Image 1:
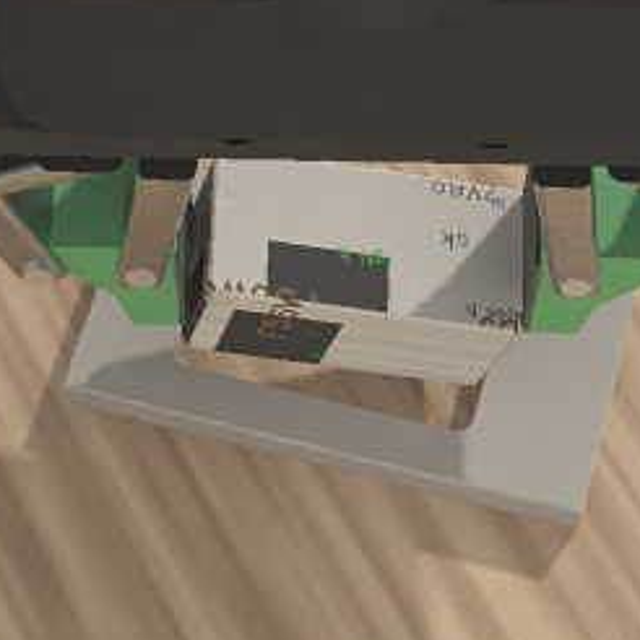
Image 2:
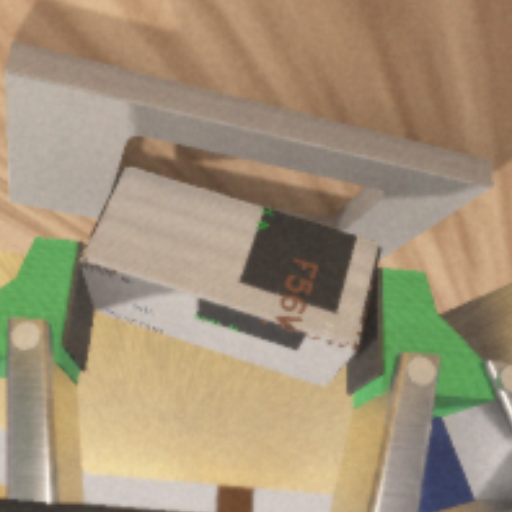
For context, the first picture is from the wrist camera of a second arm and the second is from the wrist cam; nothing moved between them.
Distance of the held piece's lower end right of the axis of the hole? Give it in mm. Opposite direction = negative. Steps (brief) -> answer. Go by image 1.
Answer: Leading end at (335,297), hole at (338,330)
Gap along the axis ≈ 7.9 mm
Pushed straight in, it lands at (334,322)
Its miss has a component of 4.3 px left
Scale that way ≈ 6.11 px/mm
Offset = 4.3 / 6.11 = 0.7 mm
Answer: -0.7
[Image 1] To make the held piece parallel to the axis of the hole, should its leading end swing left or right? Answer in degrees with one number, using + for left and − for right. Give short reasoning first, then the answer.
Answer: Leading end at (335,297)
20 mm back along its center line: (370,241)
If it were straight, that would be at (338,229)
The difference has a component of 32.3 px right
At about 6.6 px/mm, that's 32.3 / 6.6 = 4.9 mm
Its back end leans asin(4.9 / 20) = 14° that way, so its leading end points left
Answer: -14
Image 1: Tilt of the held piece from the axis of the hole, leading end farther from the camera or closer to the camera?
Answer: Farther
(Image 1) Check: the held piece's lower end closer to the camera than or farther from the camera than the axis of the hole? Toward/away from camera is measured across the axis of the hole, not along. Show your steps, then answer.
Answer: Image 1: leading end at (335,297), hole at (338,330)
Image 2: leading end at (243,235), hole at (243,195)
Let g be the gap along the axis, d the offset away from image 1's camera, and s the offset to the right in image 1
s ≈ -0.7 mm
In image 1 it looks 5.2 mm out along the axis: 0.5 g + 0.87 d = 5.2
In image 2 it looks 7.7 mm out along the axis: 0.88 g + 0.48 d - 0.04 s = 7.7
Solving: g = 8.0 mm, d = 1.4 mm
Answer: Farther
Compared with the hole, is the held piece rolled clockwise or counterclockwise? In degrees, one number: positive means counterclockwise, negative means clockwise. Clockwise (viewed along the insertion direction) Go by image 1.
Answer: 14
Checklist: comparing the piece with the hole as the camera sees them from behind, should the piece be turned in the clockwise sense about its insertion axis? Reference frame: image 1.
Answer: Yes
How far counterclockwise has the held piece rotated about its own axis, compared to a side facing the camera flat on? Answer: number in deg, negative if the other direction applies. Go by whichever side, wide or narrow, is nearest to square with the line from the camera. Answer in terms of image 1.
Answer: 27
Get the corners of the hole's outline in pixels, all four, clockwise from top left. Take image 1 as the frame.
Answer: (213,231), (506,300), (469,434), (168,361)
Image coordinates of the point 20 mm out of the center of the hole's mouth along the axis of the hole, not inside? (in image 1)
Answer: (341,266)
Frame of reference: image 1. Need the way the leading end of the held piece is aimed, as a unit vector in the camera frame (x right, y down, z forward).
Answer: [-0.22, 0.32, 0.92]
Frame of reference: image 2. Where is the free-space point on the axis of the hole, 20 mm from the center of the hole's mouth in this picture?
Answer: (237,289)
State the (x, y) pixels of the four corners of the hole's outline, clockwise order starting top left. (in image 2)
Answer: (128,133), (391,192), (329,242), (108,198)
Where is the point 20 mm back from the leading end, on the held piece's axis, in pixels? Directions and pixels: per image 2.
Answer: (211,324)
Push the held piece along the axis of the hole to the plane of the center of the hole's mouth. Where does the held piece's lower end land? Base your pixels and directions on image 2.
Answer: (246,199)
